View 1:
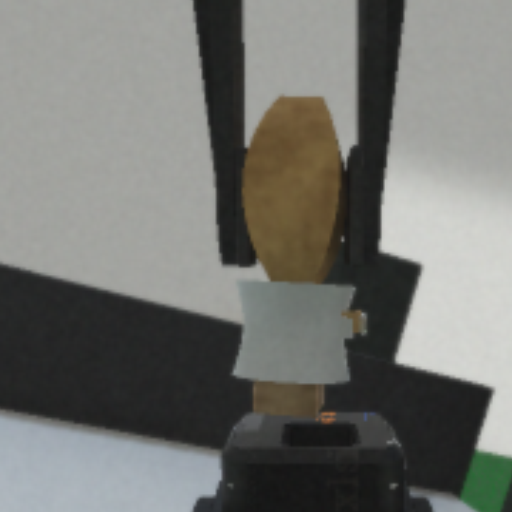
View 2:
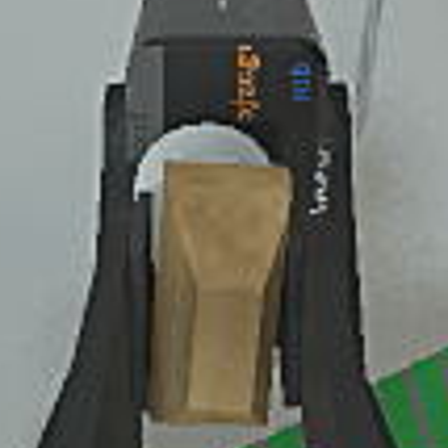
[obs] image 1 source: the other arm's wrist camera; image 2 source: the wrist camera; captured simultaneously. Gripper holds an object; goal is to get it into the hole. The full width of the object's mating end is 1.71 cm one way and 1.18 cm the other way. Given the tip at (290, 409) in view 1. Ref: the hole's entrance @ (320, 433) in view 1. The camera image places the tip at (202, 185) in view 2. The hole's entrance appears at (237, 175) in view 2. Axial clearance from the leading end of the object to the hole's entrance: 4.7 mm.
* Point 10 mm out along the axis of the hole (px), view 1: (320, 381)
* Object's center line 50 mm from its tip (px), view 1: (304, 136)
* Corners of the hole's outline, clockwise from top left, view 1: (287, 423), (352, 423), (357, 444), (284, 444)
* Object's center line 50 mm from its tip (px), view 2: (222, 330)
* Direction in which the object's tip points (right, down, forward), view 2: [-0.10, -0.25, 0.96]
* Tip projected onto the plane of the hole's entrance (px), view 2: (202, 174)
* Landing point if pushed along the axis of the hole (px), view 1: (290, 433)
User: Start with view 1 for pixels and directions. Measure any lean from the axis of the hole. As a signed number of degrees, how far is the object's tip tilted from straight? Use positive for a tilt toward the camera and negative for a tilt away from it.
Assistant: +3°
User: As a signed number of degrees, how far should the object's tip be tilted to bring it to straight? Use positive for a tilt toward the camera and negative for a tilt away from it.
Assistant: -3°
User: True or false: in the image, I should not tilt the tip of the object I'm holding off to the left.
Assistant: True
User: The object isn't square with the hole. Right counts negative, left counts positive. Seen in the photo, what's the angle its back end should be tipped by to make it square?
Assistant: 3°
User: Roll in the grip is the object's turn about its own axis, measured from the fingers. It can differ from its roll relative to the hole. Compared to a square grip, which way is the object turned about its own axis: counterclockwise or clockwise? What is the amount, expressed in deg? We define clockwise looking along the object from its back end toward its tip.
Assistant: Clockwise, 5°
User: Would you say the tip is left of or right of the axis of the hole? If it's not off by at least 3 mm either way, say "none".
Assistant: Left
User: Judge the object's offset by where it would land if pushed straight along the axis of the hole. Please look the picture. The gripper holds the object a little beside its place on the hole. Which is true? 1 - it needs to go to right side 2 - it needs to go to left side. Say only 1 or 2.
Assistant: 1
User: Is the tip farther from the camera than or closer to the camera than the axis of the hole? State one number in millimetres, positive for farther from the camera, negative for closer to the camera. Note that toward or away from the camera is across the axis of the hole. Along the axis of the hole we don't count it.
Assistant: 0.4
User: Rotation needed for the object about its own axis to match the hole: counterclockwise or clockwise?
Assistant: Counterclockwise
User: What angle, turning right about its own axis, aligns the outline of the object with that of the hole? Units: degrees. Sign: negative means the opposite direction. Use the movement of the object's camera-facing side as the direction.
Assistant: 5
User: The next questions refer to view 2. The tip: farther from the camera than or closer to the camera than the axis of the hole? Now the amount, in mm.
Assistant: Closer, 0.4 mm
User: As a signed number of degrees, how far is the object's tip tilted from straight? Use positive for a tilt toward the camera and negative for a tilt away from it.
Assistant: -2°
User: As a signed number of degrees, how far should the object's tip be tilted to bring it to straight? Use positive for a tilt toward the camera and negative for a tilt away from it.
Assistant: +2°
